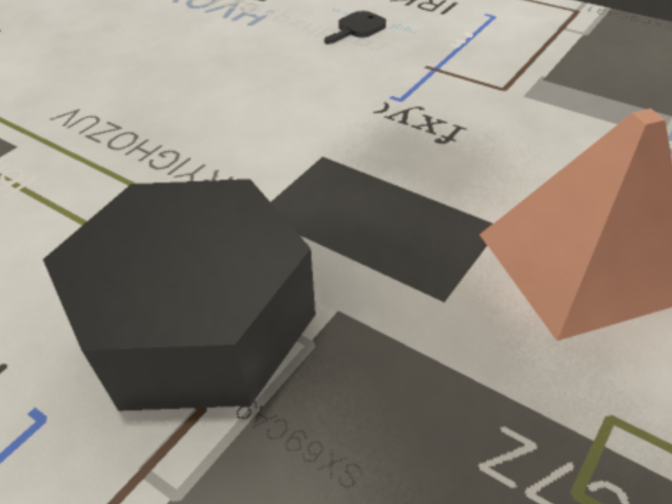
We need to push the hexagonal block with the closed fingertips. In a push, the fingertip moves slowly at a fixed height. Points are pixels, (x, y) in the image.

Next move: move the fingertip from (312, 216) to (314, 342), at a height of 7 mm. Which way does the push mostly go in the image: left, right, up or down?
down

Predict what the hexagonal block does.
It slides, and turns clockwise by about 25° (seen from above).
